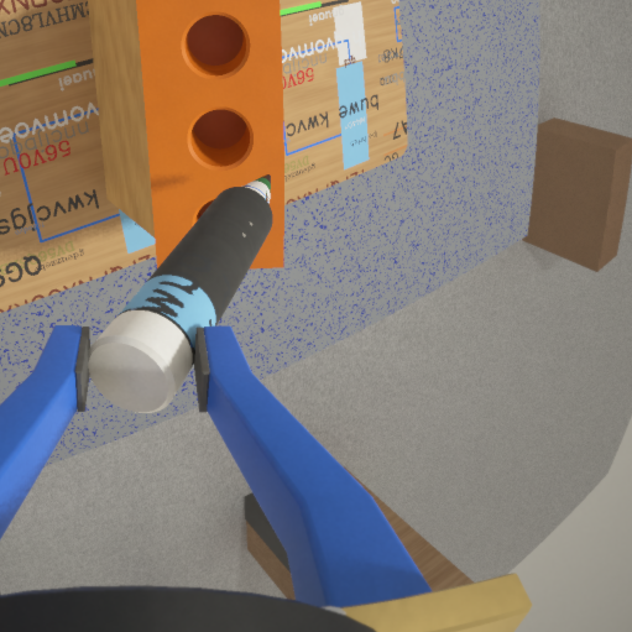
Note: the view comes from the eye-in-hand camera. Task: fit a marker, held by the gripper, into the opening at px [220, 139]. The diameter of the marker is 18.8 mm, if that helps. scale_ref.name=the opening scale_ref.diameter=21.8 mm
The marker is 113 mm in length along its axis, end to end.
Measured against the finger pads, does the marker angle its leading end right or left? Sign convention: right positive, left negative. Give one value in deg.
+24

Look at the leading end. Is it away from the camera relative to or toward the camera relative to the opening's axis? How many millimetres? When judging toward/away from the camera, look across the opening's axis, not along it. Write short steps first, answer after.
Leading end at (268, 176), opening at (220, 139)
Gap along the axis ≈ 16.4 mm
Pushed straight in, it lands at (264, 162)
Its miss has a component of 29.5 px away from the camera
Scale that way ≈ 2.62 px/mm
Offset = 29.5 / 2.62 = 11.3 mm
So: 11.3 mm away

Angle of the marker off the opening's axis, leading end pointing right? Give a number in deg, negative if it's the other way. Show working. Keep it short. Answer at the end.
Leading end at (268, 176)
50 mm back along its center line: (226, 239)
If it were straight, that would be at (283, 238)
The difference has a component of 56.6 px left
At about 3.68 px/mm, that's 56.6 / 3.68 = 15.4 mm
Its tail end leans asin(15.4 / 50) = 18° that way, so its leading end points right
So: +18
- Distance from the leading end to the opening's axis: 18.5 mm
